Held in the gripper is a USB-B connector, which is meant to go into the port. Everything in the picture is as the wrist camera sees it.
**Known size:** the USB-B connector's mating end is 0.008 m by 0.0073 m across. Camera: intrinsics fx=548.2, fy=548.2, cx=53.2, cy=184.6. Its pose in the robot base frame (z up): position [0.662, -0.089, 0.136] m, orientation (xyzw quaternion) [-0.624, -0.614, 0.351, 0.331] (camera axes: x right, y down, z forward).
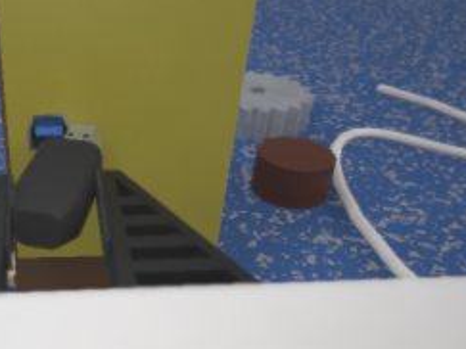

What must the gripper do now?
Swing the USB-B connector's rear end 16° to the right, pivoting on its tip. Move the USB-B connector 8 mm to the left and 1 mm nearer to the camera. Then slide it straight in.

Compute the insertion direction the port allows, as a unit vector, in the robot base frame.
[-1.00, 0.00, 0.00]

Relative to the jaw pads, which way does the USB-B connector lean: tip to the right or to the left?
Right

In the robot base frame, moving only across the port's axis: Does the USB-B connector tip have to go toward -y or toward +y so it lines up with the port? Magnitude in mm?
8 mm -y

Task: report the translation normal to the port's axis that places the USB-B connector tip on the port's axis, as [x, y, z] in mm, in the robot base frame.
[0.0, -8.2, 1.1]
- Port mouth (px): (49, 132)
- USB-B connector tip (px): (84, 138)
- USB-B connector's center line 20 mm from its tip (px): (61, 182)
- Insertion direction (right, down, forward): [0.00, -0.53, 0.85]
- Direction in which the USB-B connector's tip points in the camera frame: [0.28, -0.52, 0.81]
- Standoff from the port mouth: 1 mm
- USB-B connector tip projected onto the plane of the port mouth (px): (83, 136)
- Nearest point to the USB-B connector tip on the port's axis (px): (49, 135)
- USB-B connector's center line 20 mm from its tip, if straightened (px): (88, 183)
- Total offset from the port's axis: 8 mm
